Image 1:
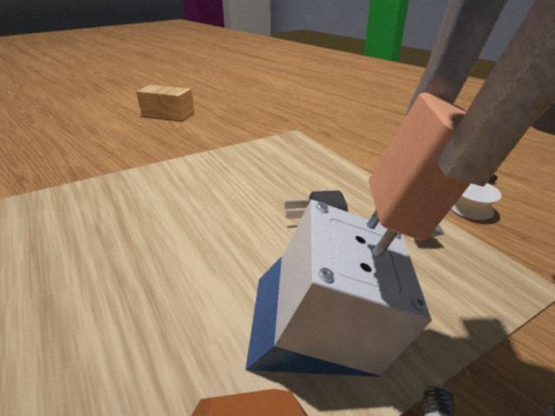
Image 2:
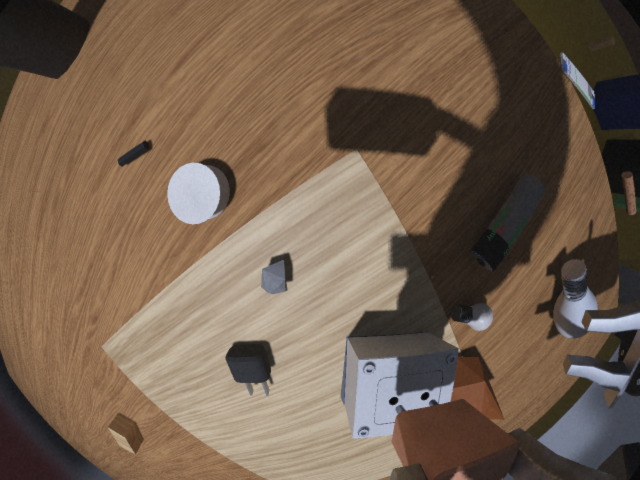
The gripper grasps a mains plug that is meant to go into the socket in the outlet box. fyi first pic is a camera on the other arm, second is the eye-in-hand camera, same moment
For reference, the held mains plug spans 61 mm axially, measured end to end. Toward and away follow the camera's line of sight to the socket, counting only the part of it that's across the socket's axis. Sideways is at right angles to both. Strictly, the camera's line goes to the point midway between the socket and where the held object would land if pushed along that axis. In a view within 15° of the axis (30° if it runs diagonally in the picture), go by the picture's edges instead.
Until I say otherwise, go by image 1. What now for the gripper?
It's lined up and straight, so slide it straight in.
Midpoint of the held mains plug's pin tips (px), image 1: [373, 239]
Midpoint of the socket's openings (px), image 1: [363, 253]
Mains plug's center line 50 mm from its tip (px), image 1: [440, 141]
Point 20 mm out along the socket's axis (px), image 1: [385, 219]
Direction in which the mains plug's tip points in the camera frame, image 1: [-0.36, 0.76, 0.54]
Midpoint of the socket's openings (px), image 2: [409, 398]
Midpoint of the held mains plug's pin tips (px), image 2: [415, 405]
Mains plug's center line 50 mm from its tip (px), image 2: [463, 463]
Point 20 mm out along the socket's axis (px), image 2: [423, 416]
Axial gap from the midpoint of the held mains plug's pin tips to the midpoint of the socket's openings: 8.6 mm
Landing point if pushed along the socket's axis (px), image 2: [410, 398]
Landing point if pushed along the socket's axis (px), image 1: [364, 253]

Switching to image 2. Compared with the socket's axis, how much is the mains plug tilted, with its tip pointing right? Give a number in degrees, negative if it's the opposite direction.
-0.3
